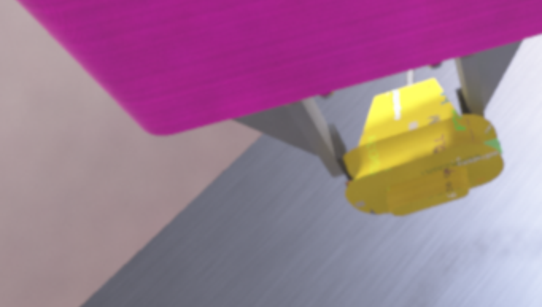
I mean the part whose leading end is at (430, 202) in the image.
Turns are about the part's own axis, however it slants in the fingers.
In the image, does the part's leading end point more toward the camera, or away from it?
Toward

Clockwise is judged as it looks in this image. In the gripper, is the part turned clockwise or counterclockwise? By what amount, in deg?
Counterclockwise, 9°

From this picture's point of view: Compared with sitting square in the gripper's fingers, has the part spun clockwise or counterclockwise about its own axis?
Counterclockwise

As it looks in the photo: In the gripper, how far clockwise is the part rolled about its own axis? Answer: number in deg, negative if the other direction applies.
-9
